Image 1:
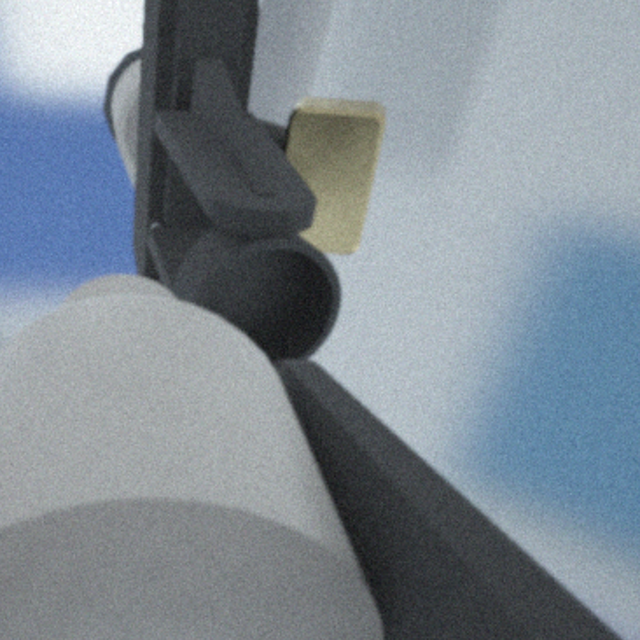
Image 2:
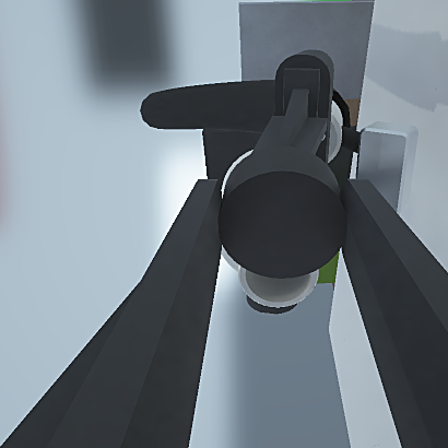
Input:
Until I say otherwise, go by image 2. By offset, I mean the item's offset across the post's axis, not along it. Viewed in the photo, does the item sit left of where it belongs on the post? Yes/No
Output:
No
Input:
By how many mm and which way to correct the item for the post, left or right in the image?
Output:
2.9 mm left
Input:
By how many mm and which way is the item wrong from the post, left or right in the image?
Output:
2.9 mm right
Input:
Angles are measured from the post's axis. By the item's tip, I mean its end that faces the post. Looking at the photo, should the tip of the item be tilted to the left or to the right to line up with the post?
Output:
To the left.
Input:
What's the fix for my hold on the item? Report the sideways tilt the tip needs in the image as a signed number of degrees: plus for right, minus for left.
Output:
-3°
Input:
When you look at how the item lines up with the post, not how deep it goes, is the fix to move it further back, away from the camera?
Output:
Yes
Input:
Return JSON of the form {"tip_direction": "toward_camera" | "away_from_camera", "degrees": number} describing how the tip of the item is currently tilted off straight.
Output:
{"tip_direction": "toward_camera", "degrees": 9}
